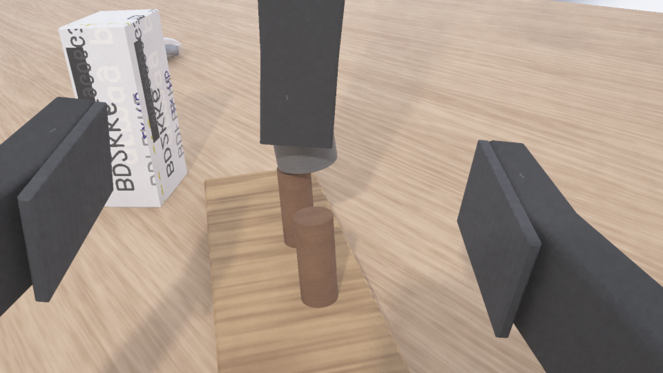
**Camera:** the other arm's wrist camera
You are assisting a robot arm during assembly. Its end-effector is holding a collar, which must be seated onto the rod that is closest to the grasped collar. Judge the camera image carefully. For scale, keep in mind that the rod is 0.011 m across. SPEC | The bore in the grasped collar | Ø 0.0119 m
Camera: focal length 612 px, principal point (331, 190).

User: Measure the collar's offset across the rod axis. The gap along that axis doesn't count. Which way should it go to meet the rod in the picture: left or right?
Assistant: Left
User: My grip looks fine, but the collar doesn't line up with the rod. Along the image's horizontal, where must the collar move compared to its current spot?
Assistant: To the left of it.
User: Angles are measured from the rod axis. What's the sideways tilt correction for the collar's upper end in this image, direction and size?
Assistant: Right, 5°
